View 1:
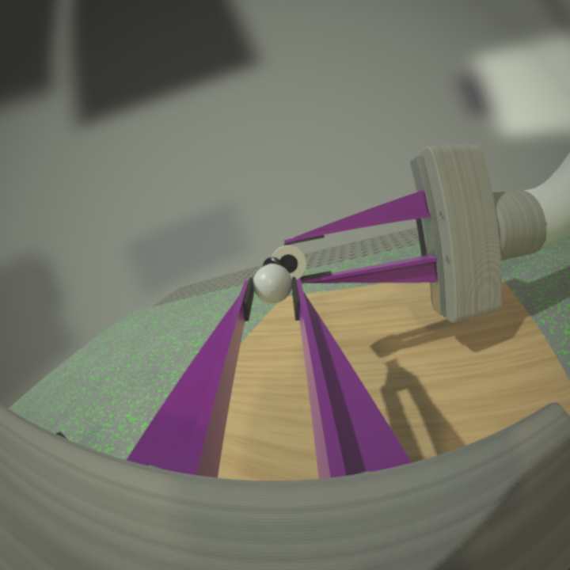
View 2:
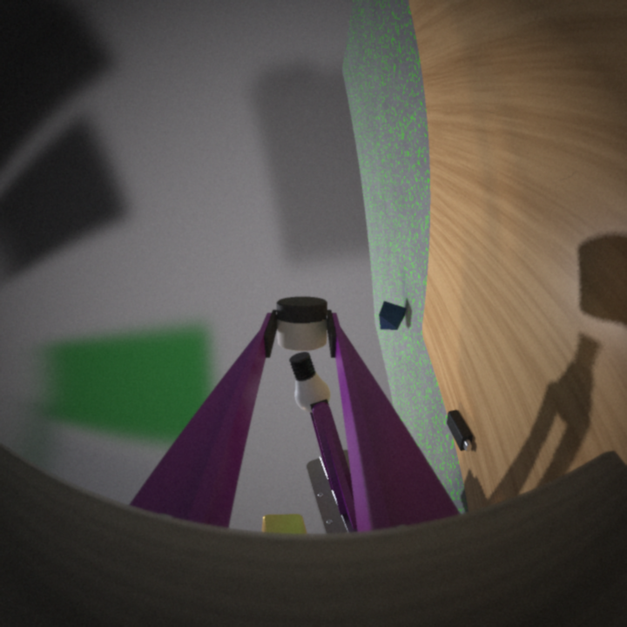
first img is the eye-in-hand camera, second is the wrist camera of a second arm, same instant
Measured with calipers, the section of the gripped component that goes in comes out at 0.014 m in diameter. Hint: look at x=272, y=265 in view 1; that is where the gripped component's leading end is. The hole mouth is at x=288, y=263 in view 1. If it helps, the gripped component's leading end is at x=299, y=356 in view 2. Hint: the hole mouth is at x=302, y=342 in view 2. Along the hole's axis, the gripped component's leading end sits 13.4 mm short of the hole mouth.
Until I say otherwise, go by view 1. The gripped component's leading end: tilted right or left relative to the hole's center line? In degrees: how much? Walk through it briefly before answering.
Leading end at x=272, y=265
30 mm back along its center line: x=272, y=284
If it were straight, that would be at x=269, y=270
The difference has a component of 2.9 px right
At about 1.69 px/mm, that's 2.9 / 1.69 = 1.7 mm
Its tail end leans asin(1.7 / 30) = 3° that way, so its leading end points left
So: 3° left
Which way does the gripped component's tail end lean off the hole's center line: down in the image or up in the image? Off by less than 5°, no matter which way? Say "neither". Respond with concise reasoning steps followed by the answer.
Leading end at x=272, y=265
30 mm back along its center line: x=272, y=284
If it were straight, that would be at x=269, y=270
The difference has a component of 14.4 px down in the image
At about 1.68 px/mm, that's 14.4 / 1.68 = 8.6 mm
Its tail end leans asin(8.6 / 30) = 17° that way, so its leading end points up in the image
So: Down
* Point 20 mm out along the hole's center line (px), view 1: x=288, y=266
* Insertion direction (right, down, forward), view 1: [0.02, -0.17, 0.99]
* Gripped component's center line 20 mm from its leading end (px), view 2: x=308, y=383
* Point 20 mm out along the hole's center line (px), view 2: x=302, y=374
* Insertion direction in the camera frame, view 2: [0.00, -0.97, -0.24]
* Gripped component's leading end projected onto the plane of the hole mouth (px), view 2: x=298, y=336
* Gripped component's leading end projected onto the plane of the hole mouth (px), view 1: x=273, y=263
